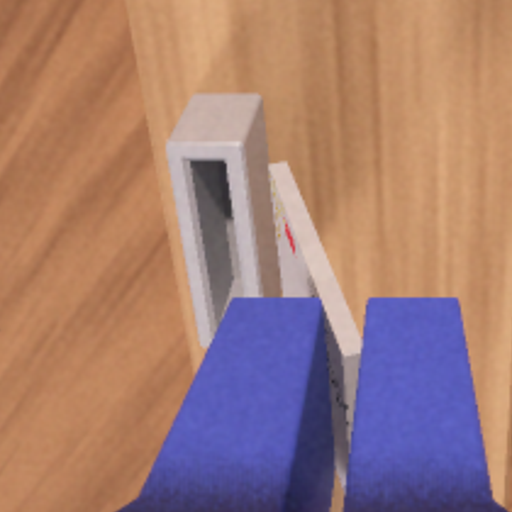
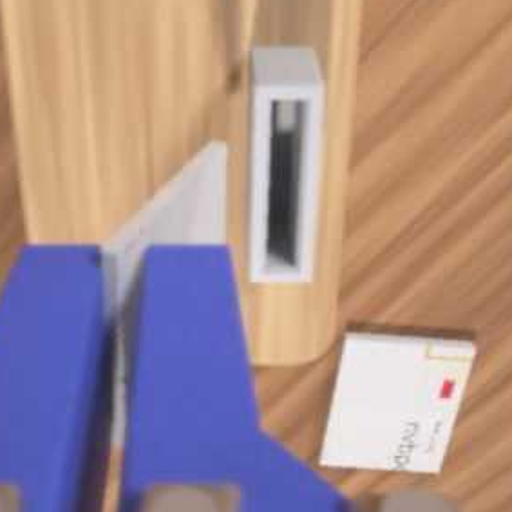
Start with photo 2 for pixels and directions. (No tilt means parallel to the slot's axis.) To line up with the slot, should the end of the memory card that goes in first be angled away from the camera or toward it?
toward
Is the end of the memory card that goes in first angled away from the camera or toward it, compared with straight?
away
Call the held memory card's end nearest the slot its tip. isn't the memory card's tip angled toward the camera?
no
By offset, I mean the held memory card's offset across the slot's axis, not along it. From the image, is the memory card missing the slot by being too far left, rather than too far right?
Yes
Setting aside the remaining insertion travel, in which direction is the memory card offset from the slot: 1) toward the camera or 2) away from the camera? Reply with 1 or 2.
2
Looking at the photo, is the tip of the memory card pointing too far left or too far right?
It's pointing too far right.
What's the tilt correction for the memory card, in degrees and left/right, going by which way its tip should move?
19° left
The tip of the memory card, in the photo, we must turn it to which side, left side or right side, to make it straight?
left
